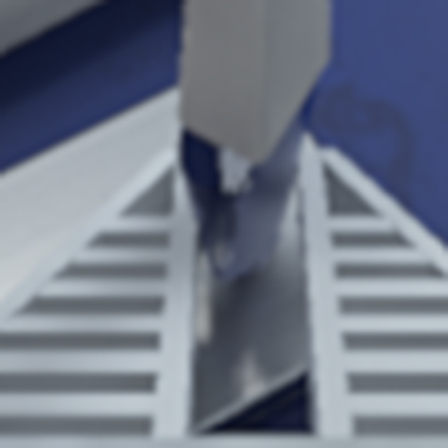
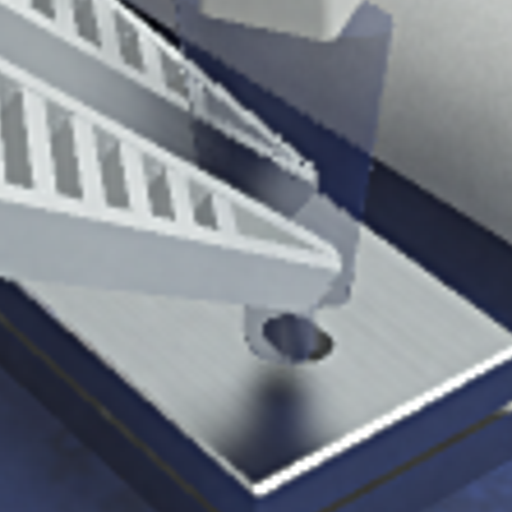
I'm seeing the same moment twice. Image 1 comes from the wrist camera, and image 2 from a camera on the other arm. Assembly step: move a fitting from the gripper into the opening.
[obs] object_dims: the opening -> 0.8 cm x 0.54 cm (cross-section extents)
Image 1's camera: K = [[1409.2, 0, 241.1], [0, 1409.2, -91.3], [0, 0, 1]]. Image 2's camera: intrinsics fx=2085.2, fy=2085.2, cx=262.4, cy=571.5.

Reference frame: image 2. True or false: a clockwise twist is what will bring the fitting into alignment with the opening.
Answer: True
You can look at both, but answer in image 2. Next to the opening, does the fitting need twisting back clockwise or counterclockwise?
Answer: clockwise
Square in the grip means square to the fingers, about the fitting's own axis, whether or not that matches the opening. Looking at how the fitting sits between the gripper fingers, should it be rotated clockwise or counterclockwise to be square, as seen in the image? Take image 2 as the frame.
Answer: Counterclockwise
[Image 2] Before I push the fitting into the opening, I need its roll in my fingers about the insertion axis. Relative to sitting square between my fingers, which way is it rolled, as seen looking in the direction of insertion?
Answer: Clockwise
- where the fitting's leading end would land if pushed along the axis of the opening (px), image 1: [250, 256]
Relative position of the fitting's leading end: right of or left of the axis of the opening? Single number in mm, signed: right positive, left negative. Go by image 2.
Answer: -1.7
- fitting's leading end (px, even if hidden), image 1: [250, 250]
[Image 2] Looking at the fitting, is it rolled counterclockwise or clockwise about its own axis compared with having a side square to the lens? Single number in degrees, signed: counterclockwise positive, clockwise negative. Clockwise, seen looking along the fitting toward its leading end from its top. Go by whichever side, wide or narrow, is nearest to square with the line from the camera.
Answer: -21
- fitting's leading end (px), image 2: [279, 351]
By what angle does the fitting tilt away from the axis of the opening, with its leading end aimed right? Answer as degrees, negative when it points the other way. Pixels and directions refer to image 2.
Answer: -1
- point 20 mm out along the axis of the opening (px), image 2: [297, 167]
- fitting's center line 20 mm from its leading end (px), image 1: [252, 171]
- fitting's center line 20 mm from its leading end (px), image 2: [280, 178]
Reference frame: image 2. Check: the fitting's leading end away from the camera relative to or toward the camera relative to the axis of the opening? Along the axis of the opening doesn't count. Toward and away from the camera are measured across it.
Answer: toward
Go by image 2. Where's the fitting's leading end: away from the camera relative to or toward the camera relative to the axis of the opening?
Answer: toward
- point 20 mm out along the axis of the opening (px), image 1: [210, 157]
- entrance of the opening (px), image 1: [214, 234]
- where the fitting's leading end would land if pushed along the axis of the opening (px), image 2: [279, 365]
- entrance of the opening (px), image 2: [297, 338]
